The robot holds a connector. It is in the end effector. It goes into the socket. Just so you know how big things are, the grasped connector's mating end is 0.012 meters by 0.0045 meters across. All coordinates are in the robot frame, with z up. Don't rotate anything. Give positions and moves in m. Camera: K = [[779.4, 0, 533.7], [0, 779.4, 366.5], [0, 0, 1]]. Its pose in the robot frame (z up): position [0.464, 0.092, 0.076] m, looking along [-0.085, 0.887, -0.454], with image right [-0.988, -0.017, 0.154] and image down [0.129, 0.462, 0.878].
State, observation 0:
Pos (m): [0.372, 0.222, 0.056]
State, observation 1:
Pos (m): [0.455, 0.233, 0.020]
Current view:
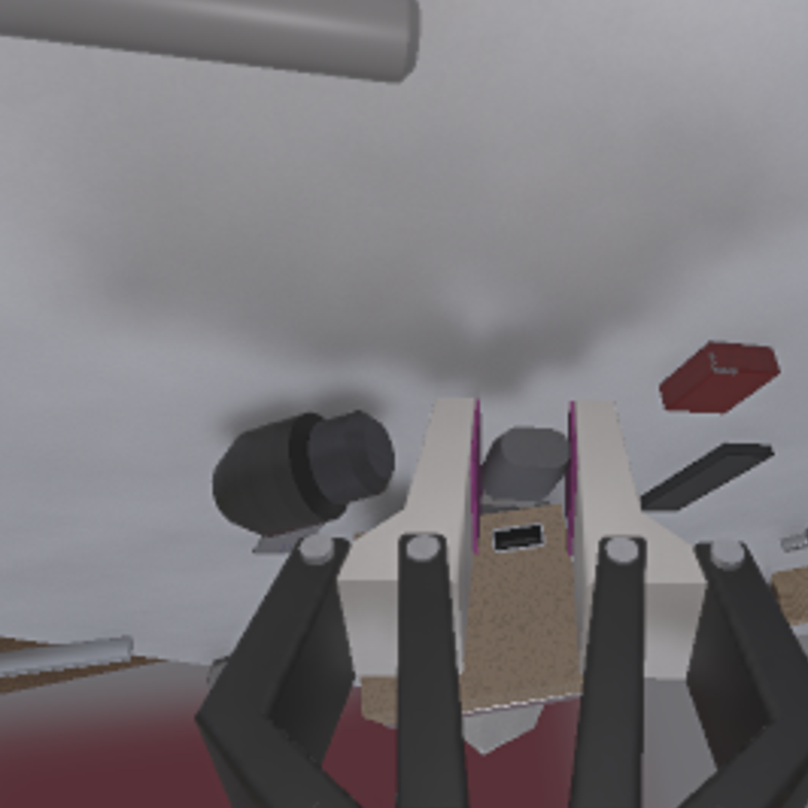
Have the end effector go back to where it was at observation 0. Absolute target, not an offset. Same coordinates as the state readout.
[0.372, 0.222, 0.056]
